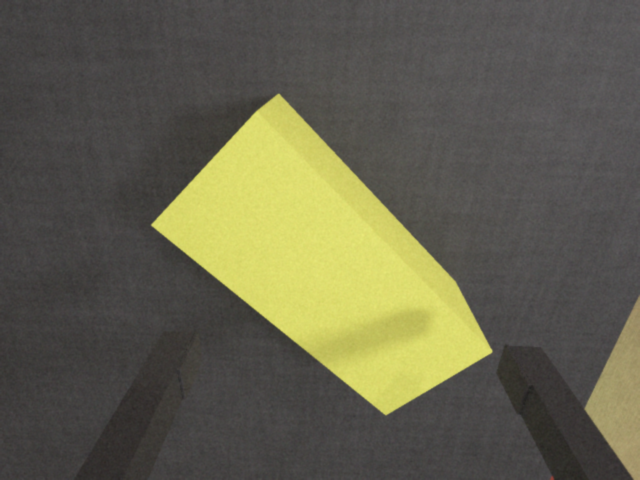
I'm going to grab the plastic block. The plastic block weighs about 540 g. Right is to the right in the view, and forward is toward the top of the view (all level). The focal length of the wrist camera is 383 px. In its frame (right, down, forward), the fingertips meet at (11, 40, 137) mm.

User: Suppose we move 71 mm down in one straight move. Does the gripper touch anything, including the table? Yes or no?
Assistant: Yes

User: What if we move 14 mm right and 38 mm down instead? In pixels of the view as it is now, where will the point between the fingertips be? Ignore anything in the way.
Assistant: (377, 292)

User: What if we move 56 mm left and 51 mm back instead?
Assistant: (212, 442)

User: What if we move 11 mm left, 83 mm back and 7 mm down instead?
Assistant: (319, 475)

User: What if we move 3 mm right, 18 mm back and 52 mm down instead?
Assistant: (350, 306)
